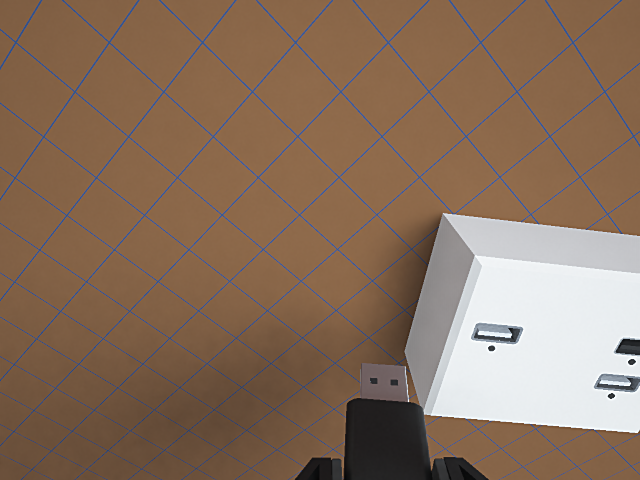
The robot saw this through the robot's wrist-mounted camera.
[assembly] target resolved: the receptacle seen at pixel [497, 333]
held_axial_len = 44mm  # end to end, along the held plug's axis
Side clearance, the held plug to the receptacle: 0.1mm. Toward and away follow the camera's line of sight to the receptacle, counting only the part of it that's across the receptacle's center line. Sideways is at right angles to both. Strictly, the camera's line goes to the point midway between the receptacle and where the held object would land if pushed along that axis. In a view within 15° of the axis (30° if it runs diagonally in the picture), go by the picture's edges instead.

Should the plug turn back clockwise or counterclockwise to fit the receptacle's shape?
clockwise

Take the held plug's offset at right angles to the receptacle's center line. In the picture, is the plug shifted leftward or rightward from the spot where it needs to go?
It's shifted leftward.

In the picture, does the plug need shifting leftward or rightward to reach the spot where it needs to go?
It needs shifting rightward.

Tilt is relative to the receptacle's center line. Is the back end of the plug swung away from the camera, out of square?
Yes

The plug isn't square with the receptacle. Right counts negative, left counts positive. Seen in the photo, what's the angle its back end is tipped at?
8.8°

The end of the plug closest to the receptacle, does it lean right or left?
It leans right.

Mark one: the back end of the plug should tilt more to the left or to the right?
right
